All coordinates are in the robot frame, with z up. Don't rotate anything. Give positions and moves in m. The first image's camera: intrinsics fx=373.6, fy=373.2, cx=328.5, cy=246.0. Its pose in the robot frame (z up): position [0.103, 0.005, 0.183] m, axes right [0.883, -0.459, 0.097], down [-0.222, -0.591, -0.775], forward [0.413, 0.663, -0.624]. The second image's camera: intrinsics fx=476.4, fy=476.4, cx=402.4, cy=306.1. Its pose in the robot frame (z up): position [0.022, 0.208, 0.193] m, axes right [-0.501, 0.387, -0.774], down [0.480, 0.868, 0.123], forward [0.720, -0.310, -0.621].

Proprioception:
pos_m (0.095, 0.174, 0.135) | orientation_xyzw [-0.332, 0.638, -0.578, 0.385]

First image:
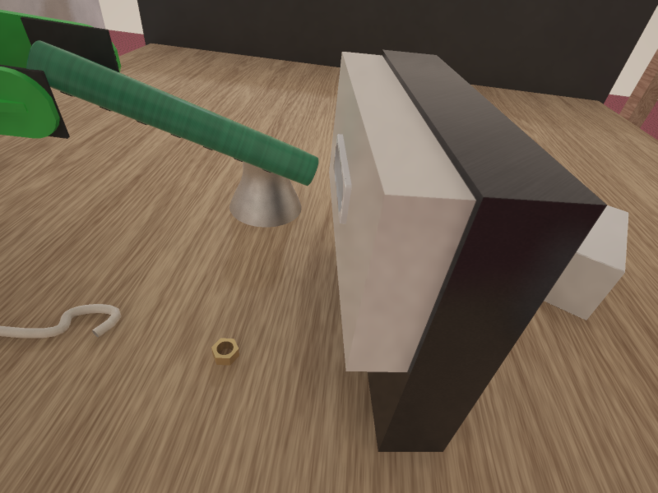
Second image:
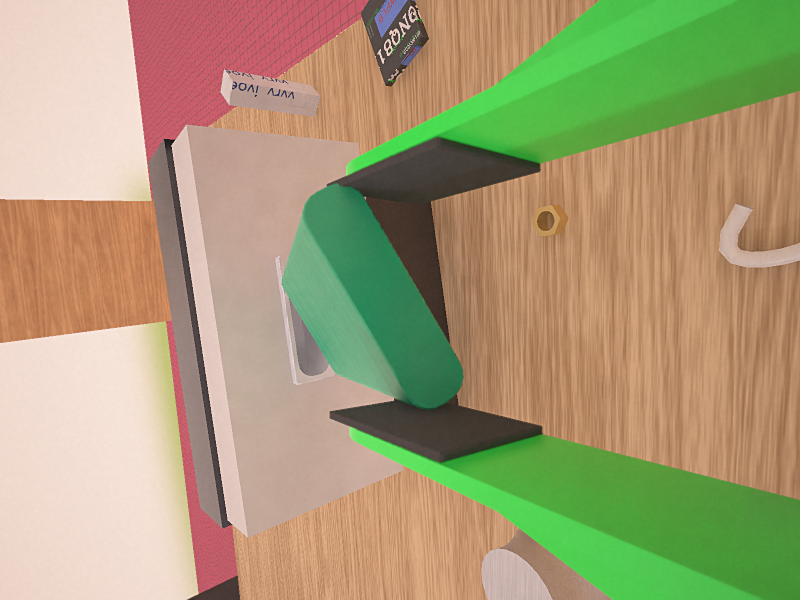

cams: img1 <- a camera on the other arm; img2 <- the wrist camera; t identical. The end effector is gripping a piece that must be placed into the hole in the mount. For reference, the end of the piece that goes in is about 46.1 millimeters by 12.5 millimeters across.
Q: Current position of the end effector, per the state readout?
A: (0.095, 0.174, 0.135)

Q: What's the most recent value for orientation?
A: [-0.332, 0.638, -0.578, 0.385]

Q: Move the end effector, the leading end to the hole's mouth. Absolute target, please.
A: (0.109, 0.166, 0.133)
